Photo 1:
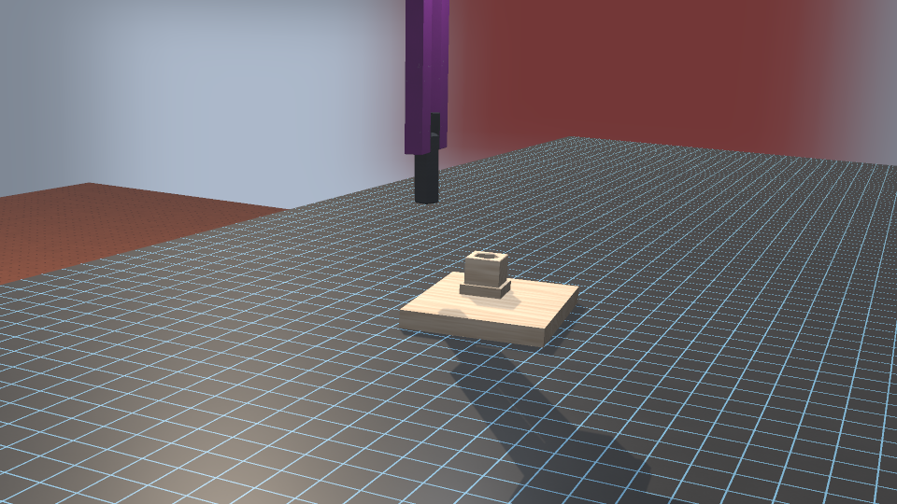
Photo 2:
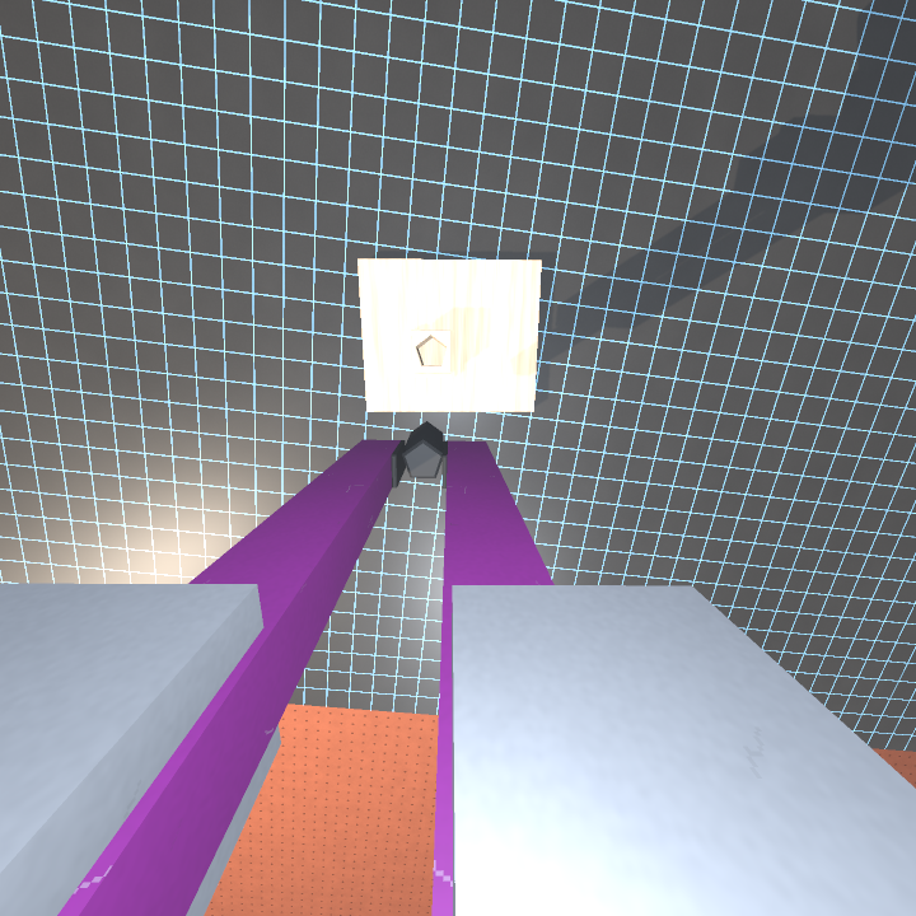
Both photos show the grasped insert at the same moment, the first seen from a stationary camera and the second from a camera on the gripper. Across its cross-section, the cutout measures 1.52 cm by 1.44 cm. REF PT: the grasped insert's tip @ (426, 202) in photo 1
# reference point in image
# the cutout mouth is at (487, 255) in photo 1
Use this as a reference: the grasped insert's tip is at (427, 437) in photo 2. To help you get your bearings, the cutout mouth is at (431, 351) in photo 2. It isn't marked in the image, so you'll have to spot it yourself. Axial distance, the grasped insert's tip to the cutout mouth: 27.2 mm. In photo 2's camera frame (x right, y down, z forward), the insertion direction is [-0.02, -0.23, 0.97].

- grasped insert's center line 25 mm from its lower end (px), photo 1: (426, 159)
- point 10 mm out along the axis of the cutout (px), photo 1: (488, 238)
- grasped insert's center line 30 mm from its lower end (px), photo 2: (424, 454)
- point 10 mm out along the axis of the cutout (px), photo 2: (430, 349)
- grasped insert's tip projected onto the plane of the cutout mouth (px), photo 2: (430, 428)
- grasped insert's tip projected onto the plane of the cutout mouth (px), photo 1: (424, 248)
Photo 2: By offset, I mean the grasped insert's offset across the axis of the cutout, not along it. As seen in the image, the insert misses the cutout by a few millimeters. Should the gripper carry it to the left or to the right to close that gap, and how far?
To the right, 1.1 mm
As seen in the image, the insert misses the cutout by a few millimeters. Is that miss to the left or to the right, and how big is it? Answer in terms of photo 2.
To the left, 1.1 mm
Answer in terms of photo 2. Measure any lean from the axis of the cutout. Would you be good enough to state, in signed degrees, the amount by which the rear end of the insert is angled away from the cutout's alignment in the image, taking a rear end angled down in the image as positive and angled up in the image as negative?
+2°
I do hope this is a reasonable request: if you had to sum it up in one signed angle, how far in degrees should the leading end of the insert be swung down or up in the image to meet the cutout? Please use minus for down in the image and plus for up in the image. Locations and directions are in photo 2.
-2°
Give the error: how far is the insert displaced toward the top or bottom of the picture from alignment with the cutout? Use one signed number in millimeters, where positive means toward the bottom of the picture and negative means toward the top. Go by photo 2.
+37.9 mm
